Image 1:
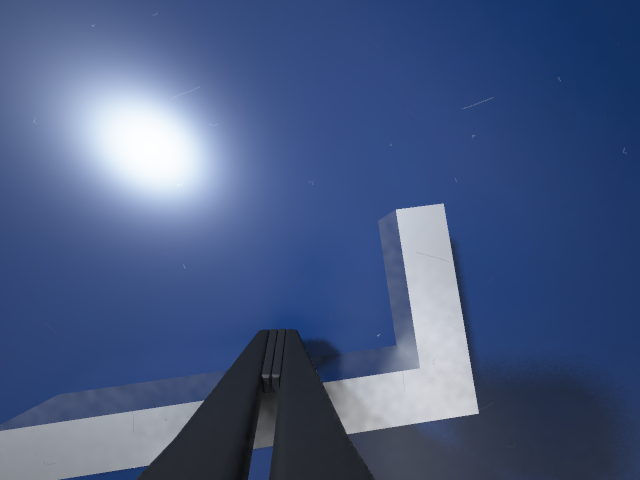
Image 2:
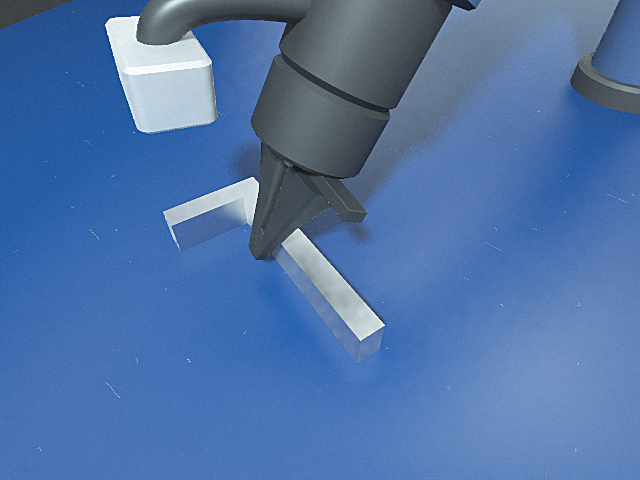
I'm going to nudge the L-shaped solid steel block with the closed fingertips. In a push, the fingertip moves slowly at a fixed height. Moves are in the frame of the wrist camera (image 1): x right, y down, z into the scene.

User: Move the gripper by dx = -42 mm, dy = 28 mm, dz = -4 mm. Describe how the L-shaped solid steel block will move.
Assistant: It slides, and turns counterclockwise by about 10° (seen from above).

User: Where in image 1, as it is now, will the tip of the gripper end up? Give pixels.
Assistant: (130, 436)

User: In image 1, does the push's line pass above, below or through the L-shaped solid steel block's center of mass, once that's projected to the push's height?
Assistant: Above it
